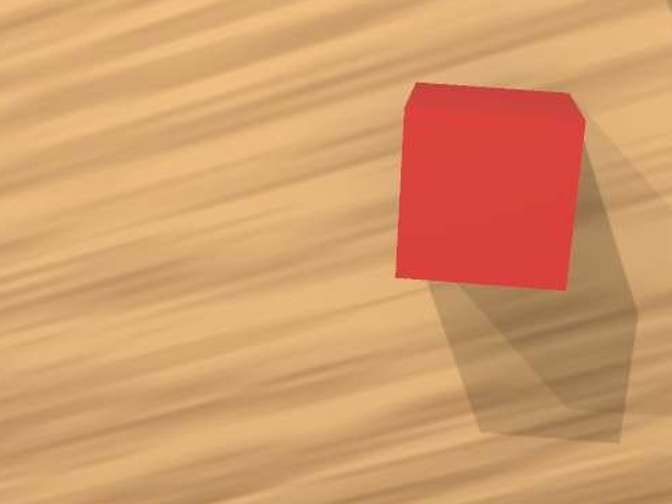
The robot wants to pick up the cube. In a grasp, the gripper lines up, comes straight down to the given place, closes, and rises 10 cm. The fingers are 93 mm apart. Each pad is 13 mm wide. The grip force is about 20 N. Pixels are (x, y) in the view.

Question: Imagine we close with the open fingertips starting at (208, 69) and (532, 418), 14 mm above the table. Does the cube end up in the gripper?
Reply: No
